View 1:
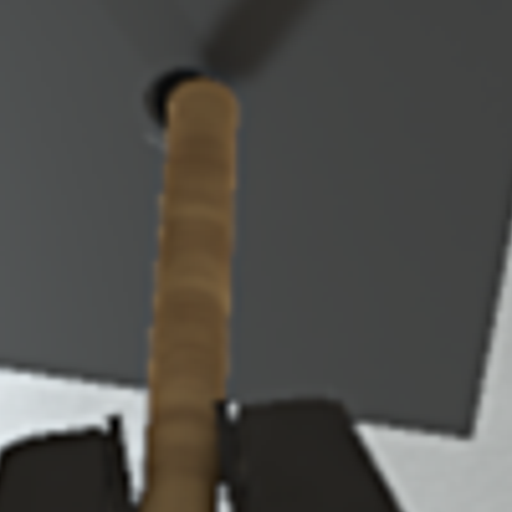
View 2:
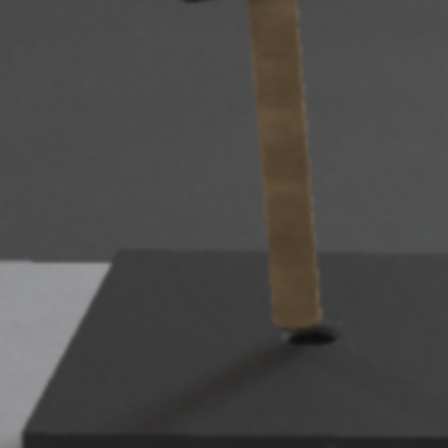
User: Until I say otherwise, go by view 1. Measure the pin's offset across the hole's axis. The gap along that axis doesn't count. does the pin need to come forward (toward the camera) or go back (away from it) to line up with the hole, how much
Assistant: back, 1.2 mm
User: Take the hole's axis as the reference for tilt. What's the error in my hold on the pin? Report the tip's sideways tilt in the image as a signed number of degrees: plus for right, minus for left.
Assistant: -3°
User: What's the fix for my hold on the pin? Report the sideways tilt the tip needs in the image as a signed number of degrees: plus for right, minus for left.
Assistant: 3°
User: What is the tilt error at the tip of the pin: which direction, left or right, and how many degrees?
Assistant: Left, 3°
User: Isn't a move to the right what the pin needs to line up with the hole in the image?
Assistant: No
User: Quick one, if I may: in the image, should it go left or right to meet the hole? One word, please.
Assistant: left
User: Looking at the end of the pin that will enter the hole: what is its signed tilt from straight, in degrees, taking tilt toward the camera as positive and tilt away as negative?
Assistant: -2°
